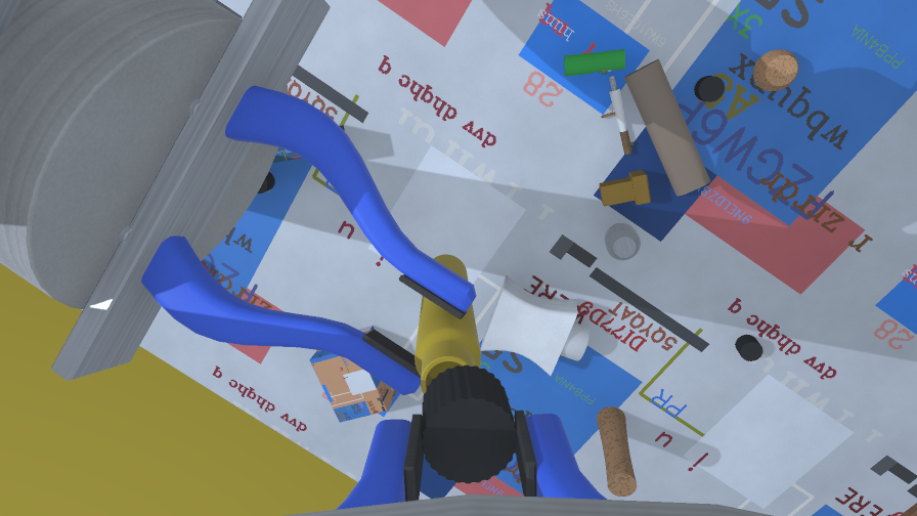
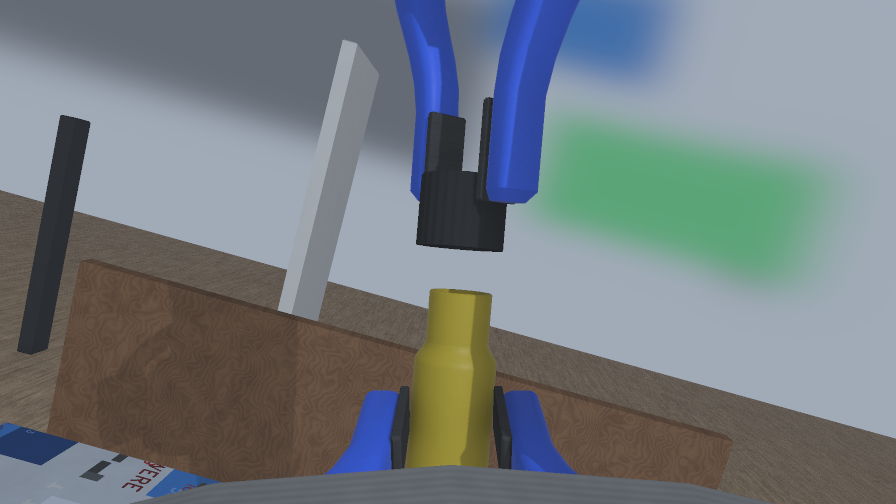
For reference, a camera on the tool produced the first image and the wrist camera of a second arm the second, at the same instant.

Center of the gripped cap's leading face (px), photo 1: [464, 404]
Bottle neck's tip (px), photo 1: [448, 382]
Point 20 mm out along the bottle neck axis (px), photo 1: [449, 432]
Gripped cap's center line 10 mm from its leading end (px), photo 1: [468, 432]
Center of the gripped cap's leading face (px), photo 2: [459, 248]
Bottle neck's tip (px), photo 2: [461, 291]
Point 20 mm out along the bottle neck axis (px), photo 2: [470, 182]
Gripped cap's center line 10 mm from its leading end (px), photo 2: [463, 194]
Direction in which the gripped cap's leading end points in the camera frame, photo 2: [-0.08, 1.00, -0.01]
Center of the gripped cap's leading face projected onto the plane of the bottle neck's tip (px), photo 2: [456, 290]
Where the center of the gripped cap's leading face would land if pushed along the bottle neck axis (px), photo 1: [463, 386]
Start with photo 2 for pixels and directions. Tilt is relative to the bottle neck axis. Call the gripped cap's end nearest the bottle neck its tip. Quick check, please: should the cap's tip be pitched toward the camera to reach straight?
No
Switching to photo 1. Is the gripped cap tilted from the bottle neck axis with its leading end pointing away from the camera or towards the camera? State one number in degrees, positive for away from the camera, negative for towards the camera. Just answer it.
-1
